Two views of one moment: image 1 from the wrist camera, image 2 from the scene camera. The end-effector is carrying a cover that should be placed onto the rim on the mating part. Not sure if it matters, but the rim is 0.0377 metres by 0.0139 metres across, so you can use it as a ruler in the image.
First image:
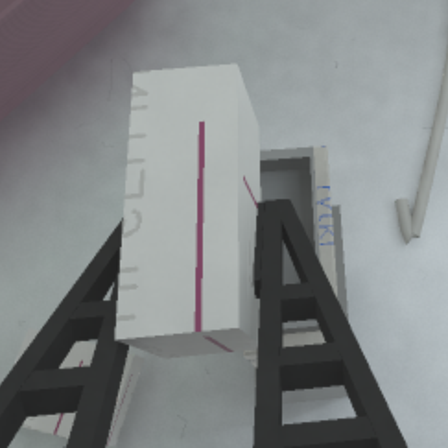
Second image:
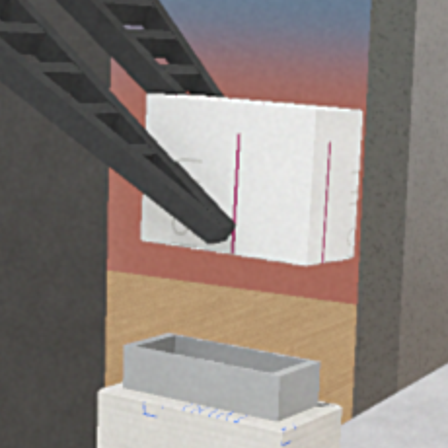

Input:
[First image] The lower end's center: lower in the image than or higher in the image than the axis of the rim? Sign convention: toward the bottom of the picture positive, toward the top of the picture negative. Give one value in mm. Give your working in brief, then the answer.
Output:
Lower end at x=215, y=234, rim at x=285, y=233
Gap along the axis ≈ 19.1 mm
Pushed straight on, it lands at x=228, y=255
Its miss has a component of 22.9 px toward the bottom of the picture
Scale that way ≈ 4.84 px/mm
Offset = 22.9 / 4.84 = 4.7 mm
Final answer: 4.7
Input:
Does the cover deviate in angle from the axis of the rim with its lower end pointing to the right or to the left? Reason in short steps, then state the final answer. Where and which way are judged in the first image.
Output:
Lower end at x=215, y=234
30 mm back along its center line: x=181, y=189
If it were straight, that would be at x=189, y=188
The difference has a component of 7.1 px to the left
At about 6.56 px/mm, that's 7.1 / 6.56 = 1.1 mm
Its top leans asin(1.1 / 30) = 2° that way, so its lower end points to the right
Final answer: right
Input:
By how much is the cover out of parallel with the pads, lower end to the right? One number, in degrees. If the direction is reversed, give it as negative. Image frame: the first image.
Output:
2
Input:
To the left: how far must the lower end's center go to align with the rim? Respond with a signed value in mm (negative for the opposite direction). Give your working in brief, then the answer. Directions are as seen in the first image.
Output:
Lower end at x=215, y=234, rim at x=285, y=233
Gap along the axis ≈ 19.1 mm
Pushed straight on, it lands at x=228, y=255
Its miss has a component of 56.0 px to the left
Scale that way ≈ 4.73 px/mm
Offset = 56.0 / 4.73 = 11.8 mm
Final answer: -11.8
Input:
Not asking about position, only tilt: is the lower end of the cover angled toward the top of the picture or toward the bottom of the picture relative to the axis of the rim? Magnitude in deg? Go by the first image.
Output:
0 degrees
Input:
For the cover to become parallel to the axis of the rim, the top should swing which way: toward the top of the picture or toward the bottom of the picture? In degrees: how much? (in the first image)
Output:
0 degrees
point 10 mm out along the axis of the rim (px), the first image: x=283, y=221
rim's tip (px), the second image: x=221, y=353
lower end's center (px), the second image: x=246, y=249
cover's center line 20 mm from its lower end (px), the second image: x=251, y=152
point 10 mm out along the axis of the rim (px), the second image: x=222, y=304
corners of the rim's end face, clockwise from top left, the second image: x=123, y=344, x=169, y=332, x=320, y=361, x=279, y=376
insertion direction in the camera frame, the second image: [-0.06, 0.99, 0.15]
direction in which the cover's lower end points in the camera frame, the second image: [-0.07, 0.99, 0.11]
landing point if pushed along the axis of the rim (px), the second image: x=243, y=339
